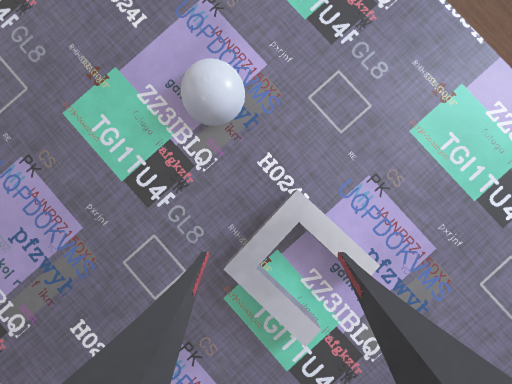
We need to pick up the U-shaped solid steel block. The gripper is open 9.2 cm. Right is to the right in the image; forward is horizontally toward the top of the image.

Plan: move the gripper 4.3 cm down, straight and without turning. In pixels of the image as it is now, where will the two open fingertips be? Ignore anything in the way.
(219, 242) and (321, 242)

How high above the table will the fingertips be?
0.3 cm

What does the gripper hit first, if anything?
The U-shaped solid steel block
